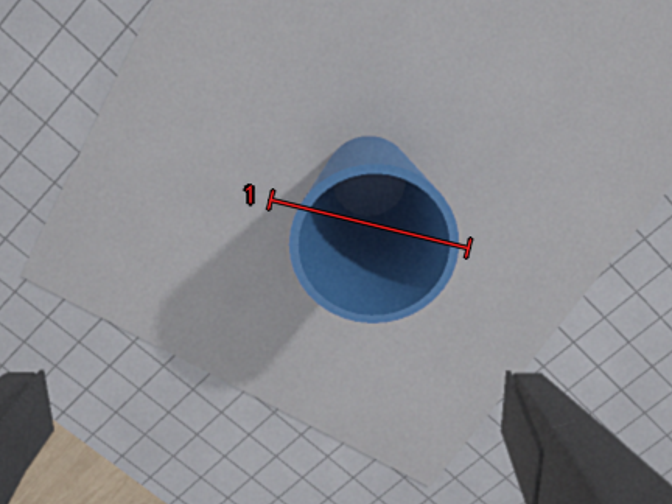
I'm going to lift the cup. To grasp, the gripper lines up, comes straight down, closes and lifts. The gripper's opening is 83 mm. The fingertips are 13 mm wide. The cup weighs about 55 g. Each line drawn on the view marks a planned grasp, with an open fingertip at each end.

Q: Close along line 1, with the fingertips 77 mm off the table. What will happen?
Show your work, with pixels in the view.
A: Open fingertips: (270, 199) and (468, 248)
Way in: clear.
The fingers overlap it by 22 mm from their tips.
Width at the pads: 63 mm
Once gripped, the pads press on it about 5° from head-on.
Weight: about 55 g
Center of mass: (370, 206), 2 mm horizontally from the middle of where it's gripped
The pads can hold that.
Answer: It's held firmly, and lifts cleanly.
